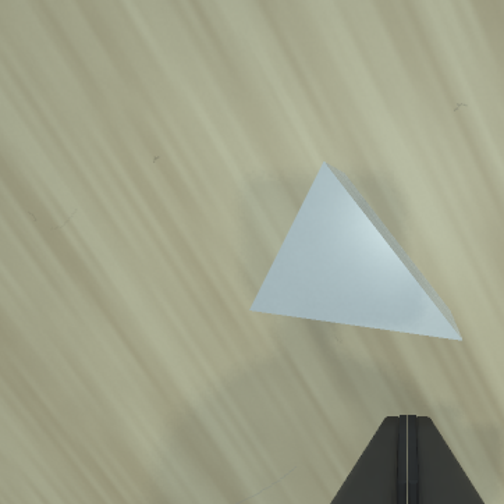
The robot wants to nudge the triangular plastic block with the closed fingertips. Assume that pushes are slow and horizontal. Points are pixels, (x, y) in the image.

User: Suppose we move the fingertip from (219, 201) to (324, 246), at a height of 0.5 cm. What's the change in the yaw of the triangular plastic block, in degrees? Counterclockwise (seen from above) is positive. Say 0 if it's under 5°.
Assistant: 0
